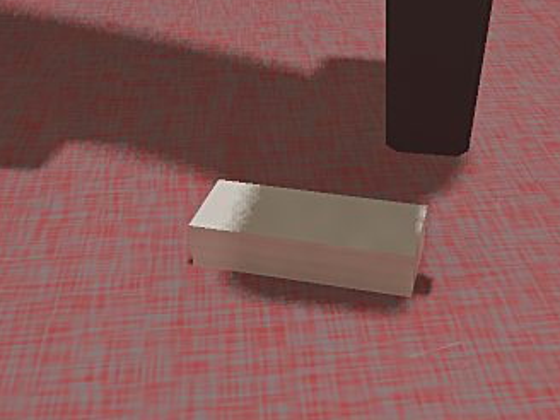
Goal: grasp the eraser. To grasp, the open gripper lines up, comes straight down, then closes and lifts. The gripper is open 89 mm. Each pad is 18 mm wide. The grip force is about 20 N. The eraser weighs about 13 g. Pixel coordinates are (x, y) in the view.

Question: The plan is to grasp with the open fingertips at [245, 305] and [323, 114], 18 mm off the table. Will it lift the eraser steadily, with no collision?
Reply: No.
